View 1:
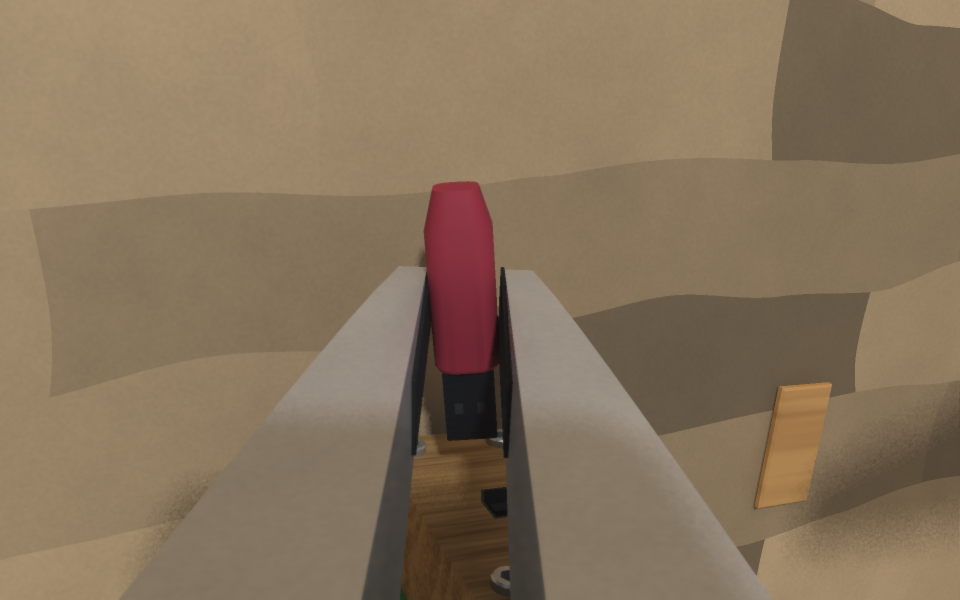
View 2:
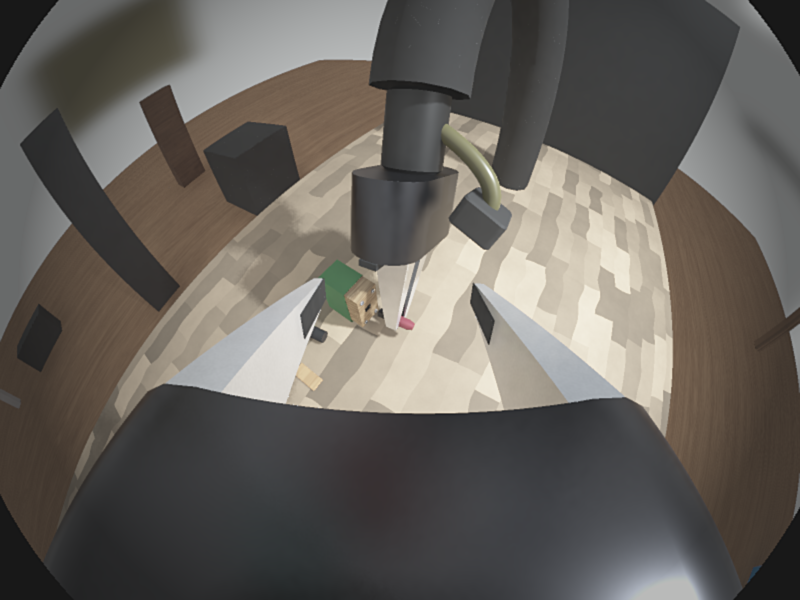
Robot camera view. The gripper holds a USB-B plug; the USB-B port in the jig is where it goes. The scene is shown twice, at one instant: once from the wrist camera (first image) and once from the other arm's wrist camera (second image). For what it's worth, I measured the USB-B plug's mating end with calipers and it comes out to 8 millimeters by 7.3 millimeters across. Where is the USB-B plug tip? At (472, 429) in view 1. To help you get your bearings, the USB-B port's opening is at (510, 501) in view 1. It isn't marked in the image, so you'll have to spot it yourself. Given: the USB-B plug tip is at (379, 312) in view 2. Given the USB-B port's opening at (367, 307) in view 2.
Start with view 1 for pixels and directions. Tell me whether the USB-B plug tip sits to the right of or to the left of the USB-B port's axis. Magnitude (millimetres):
7 mm left

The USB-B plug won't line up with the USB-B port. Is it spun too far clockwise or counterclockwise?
It's spun 22° too far clockwise.

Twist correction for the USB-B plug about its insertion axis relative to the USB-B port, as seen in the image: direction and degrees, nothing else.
counterclockwise 22°

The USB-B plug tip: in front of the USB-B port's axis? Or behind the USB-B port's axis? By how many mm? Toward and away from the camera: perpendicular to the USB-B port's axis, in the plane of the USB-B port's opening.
3 mm behind

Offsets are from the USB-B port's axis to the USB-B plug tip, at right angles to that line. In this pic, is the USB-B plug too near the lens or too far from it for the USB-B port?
Too far

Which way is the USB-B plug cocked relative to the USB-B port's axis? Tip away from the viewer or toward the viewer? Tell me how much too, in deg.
5 degrees away

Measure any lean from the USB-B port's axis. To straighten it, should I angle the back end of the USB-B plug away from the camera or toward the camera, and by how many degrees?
Away from the camera, 5 degrees

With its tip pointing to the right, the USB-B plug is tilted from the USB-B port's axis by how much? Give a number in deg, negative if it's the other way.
9
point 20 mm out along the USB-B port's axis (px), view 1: (524, 385)
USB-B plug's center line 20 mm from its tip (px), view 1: (464, 314)
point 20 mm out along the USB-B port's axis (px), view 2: (383, 317)
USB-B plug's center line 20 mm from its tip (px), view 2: (396, 319)
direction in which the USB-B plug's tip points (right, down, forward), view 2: [-0.91, -0.36, 0.22]
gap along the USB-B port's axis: 10 mm
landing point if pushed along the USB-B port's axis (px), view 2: (371, 307)
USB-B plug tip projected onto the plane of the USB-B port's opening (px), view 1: (466, 485)

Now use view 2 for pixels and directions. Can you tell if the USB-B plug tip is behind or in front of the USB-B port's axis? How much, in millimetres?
8 mm behind

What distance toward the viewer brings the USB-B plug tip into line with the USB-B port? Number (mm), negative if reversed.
8
